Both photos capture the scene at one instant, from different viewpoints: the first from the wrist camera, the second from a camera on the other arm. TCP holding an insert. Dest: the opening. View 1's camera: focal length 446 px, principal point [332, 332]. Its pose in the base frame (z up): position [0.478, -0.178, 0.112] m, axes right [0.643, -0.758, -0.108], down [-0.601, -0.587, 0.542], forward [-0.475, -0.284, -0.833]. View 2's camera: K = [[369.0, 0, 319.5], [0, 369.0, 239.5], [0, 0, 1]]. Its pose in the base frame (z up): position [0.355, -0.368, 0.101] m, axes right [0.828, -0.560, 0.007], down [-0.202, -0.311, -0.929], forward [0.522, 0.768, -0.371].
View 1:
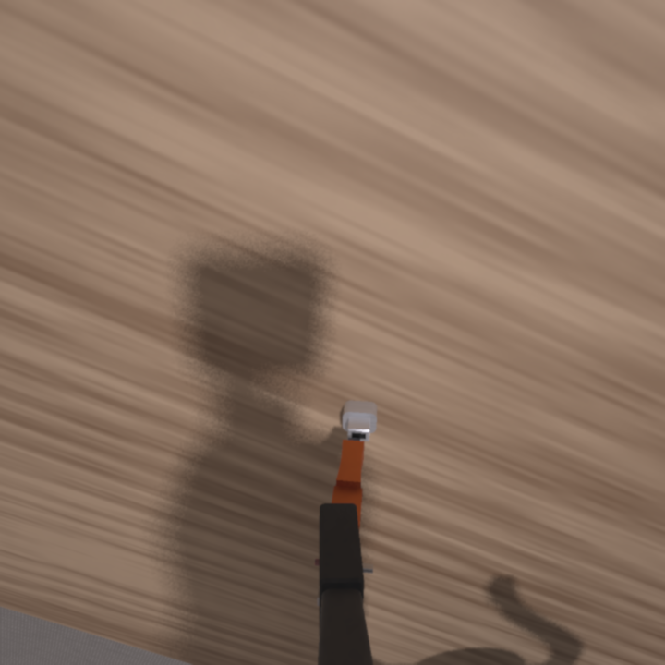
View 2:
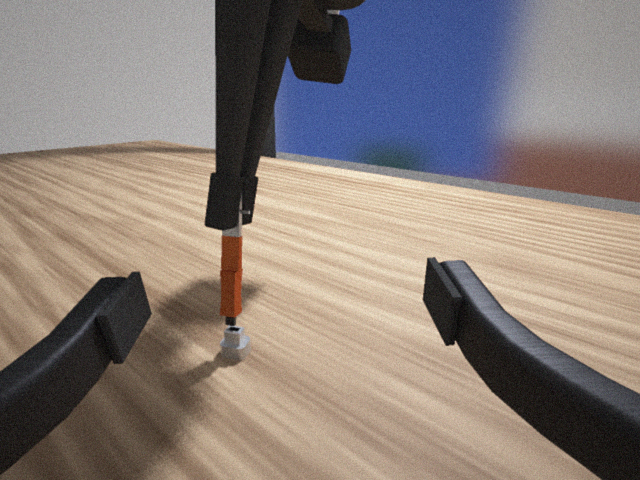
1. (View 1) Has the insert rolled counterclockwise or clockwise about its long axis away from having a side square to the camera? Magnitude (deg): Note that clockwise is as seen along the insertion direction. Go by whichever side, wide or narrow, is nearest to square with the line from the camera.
Unclear from this view: somewhere between 12 degrees clockwise and 16 degrees counterclockwise. A closer look or another angle would help.

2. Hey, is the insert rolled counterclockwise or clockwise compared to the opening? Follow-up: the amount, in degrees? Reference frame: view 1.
Unclear from this view: somewhere between 9 degrees clockwise and 18 degrees counterclockwise. I'd look again from closer, or from another side.

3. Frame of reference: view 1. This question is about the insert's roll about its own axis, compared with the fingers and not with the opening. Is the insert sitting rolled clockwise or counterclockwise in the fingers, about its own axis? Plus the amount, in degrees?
Hard to tell from this view: somewhere between 5 degrees clockwise and 23 degrees counterclockwise. I'd look again from closer, or from another side.

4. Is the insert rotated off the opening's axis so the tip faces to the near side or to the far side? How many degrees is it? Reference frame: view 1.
far side, 12 degrees

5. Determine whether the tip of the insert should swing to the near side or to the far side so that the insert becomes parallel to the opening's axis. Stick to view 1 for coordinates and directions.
near side
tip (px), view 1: [354, 440]
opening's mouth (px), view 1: [358, 436]
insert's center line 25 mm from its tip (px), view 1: [347, 495]
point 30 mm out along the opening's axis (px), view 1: [351, 521]
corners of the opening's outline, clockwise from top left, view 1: [351, 433], [365, 434], [365, 438], [351, 438]
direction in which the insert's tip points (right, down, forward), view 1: [0.11, -0.36, 0.93]
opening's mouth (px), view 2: [233, 329]
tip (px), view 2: [230, 324]
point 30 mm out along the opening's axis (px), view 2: [227, 262]
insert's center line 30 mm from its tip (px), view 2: [231, 252]
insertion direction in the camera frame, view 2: [-0.01, 0.93, 0.37]
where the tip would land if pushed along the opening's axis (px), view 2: [231, 328]
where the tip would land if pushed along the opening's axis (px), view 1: [354, 435]
